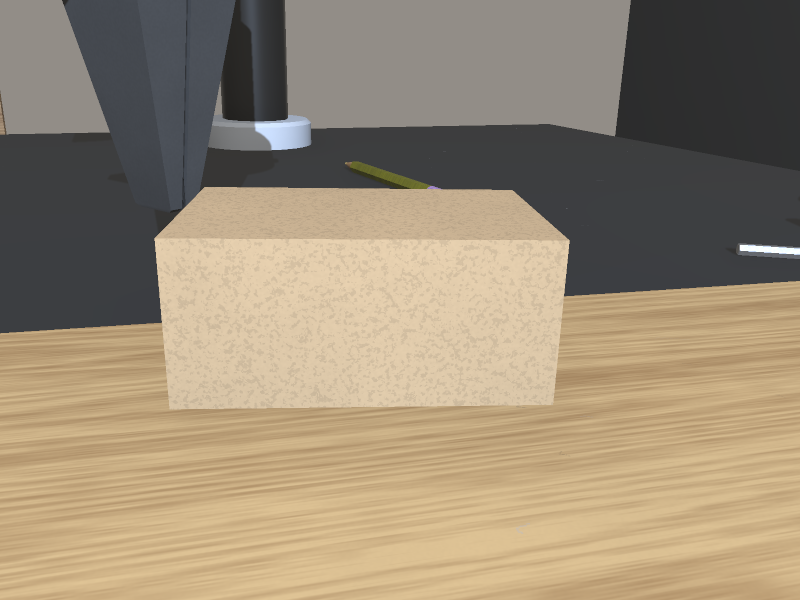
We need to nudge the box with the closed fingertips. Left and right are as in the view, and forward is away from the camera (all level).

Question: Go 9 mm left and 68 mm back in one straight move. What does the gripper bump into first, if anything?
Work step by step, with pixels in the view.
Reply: Path of the gripper's tip: (166, 207) to (37, 268)
Height above the table: 29 mm to 29 mm
Nothing is in the way.
Answer: Nothing
